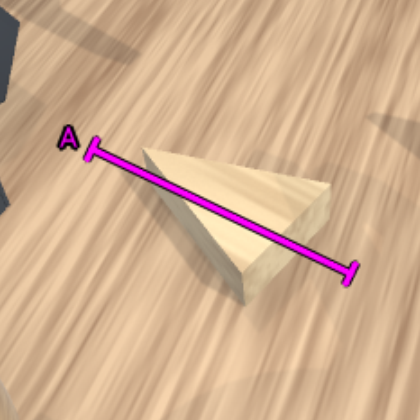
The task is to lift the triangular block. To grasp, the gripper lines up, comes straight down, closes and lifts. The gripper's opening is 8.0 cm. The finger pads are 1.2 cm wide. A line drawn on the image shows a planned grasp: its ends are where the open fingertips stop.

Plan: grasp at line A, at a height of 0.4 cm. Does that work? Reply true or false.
true
